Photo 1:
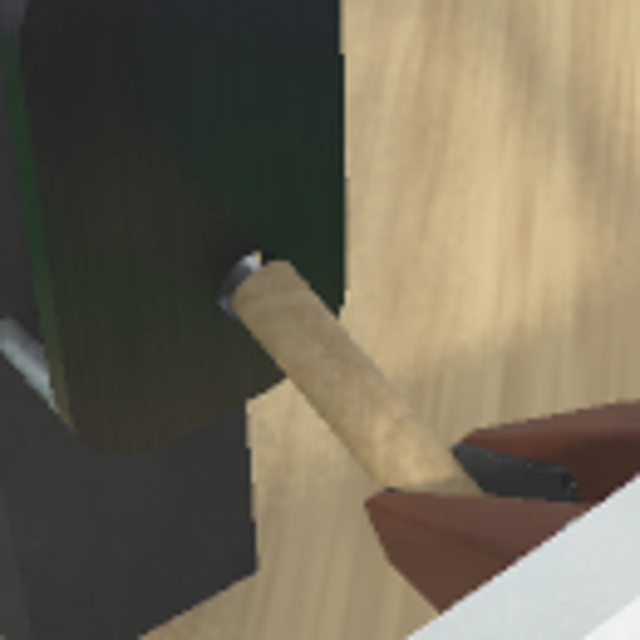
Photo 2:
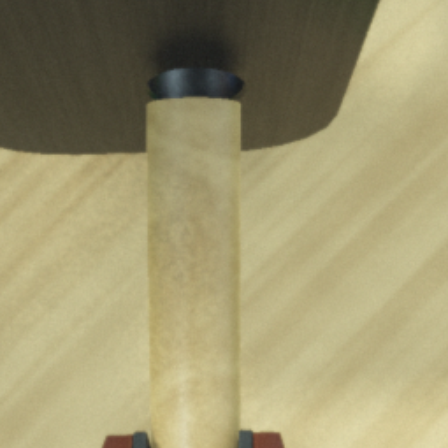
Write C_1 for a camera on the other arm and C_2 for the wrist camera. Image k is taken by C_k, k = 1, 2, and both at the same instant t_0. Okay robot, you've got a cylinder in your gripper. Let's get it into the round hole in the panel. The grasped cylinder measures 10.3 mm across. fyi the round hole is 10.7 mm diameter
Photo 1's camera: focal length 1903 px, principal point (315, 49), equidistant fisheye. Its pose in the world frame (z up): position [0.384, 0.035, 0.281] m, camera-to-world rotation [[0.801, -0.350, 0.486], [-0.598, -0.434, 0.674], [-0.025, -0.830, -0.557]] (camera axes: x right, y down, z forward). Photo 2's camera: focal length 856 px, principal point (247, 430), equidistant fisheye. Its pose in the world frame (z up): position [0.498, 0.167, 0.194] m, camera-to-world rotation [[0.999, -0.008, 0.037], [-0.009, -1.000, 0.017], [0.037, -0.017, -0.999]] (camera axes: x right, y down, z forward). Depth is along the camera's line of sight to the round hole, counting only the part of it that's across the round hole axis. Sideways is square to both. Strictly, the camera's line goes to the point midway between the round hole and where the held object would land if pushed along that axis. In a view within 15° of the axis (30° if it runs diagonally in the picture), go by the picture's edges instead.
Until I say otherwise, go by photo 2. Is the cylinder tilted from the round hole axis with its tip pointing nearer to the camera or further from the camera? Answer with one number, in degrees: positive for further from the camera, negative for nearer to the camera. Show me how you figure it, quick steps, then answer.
If it were straight, the cylinder would be seen about 67° from end-on
It's seen about 82° from end-on
Its rear end leans 82 - 67 = 15° further from the camera, so its tip points nearer to the camera
Answer: -15
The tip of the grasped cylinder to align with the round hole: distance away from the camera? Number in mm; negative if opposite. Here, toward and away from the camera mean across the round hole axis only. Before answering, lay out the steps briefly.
Photo 2: tip at (193, 104), round hole at (195, 89)
Photo 1: tip at (261, 286), round hole at (251, 286)
Let g be the gap along the axis, d the offset away from photo 2's camera, and s the offset to the right in photo 2
s ≈ -0.2 mm
In photo 2 it looks 1.7 mm out along the axis: 0.91 g + 0.4 d = 1.7
In photo 1 it looks -0.9 mm across the axis (down is positive): 0.55 d - 0.83 s = -0.9
Solving: g = 2.7 mm, d = -1.9 mm
Answer: 1.9
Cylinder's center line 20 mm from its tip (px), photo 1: (345, 387)
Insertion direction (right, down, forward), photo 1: [-0.60, -0.43, 0.67]
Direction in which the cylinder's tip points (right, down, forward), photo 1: [-0.58, -0.63, 0.51]
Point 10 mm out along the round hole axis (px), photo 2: (195, 171)
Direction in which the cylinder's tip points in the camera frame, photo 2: [0.00, -0.97, -0.24]
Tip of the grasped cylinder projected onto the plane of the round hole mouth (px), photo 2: (193, 82)
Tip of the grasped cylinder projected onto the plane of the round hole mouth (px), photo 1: (250, 276)
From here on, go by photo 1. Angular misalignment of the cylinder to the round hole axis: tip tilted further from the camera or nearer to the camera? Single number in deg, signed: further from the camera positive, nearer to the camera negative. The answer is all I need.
-13
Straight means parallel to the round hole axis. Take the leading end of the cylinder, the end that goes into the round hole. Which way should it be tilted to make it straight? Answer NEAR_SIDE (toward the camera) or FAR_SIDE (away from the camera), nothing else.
FAR_SIDE
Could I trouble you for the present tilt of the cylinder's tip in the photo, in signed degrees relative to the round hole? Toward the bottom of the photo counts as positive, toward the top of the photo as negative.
-8°
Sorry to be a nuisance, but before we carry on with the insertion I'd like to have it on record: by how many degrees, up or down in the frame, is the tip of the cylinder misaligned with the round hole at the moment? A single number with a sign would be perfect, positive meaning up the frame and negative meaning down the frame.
+8°
